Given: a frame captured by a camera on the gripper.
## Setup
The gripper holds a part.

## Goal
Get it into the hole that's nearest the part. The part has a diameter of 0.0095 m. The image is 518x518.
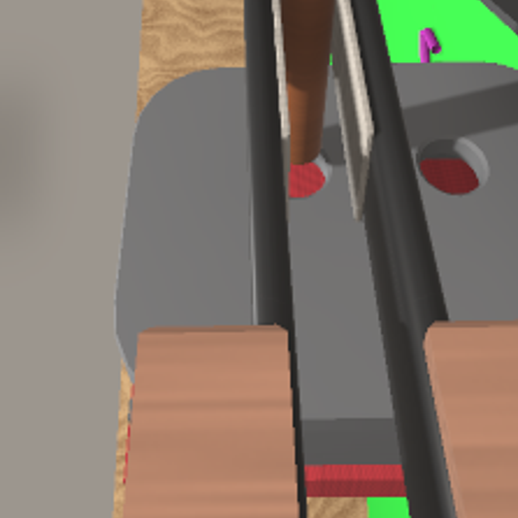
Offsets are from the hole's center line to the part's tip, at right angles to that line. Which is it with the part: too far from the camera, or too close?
Too far from the camera, 3 mm.
